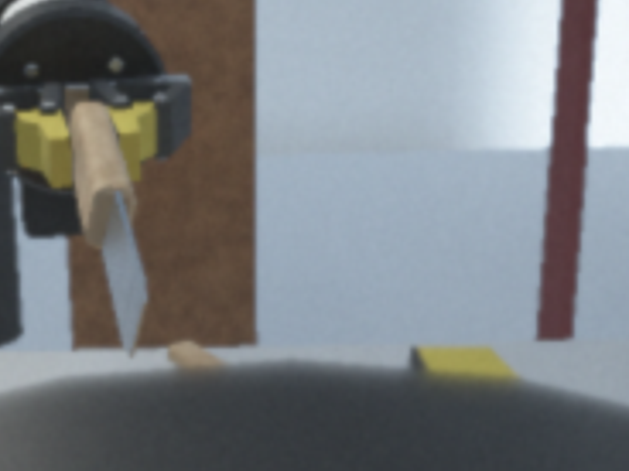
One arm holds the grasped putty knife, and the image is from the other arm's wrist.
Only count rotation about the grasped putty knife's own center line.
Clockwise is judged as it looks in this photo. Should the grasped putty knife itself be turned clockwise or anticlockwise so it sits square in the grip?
anticlockwise
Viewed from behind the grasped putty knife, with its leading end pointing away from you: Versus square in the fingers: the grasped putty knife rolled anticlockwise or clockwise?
anticlockwise
